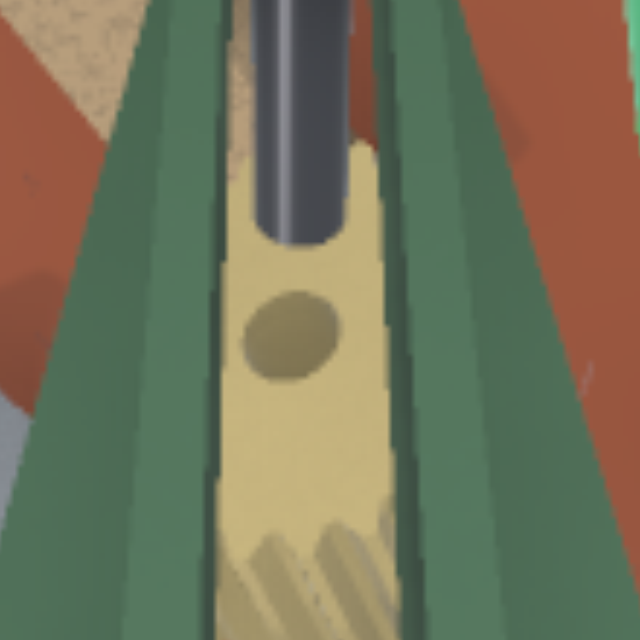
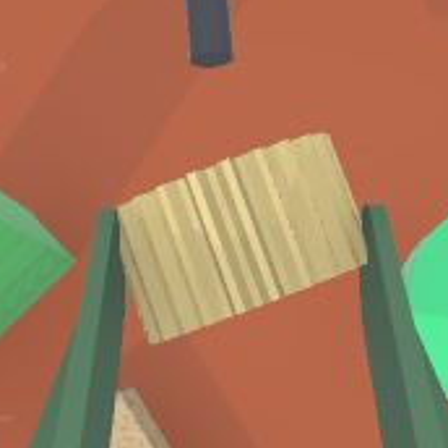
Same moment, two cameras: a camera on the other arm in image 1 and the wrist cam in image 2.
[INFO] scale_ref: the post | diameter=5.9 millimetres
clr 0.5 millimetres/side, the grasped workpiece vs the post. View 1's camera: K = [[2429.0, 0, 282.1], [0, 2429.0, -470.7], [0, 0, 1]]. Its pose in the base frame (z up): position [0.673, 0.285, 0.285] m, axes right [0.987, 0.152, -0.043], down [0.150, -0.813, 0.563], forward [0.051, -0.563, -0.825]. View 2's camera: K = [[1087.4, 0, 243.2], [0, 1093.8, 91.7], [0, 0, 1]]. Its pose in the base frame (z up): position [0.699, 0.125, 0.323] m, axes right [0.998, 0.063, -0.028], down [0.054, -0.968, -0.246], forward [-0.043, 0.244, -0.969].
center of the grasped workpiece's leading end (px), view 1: [291, 336]
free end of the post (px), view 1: [300, 212]
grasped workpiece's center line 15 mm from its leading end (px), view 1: [346, 454]
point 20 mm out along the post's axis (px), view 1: [299, 430]
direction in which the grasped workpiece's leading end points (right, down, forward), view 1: [-0.26, -0.76, -0.60]
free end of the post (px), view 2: [211, 59]
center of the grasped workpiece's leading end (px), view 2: [217, 176]
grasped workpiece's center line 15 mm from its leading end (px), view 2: [257, 284]
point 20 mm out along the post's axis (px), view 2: [224, 205]
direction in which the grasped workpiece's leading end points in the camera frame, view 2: [-0.35, -0.92, 0.16]
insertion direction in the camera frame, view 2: [-0.09, -0.94, 0.33]
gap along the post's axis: 15.1 mm
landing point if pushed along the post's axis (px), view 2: [208, 69]
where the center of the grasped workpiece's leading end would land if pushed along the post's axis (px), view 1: [291, 169]
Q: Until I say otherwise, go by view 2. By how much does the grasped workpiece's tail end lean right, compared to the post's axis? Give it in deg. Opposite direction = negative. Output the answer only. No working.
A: 15
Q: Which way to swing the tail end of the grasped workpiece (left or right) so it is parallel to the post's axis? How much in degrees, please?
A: left, 15°
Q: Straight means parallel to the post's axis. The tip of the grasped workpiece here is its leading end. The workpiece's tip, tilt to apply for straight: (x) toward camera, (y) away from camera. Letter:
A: y
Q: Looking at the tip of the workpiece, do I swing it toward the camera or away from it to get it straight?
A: Away
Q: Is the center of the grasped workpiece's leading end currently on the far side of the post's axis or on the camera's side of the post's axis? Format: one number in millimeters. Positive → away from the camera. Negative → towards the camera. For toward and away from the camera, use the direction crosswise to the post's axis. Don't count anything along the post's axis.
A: 3.7
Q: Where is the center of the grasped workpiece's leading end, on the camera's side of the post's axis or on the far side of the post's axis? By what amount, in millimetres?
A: far side, 3.7 mm
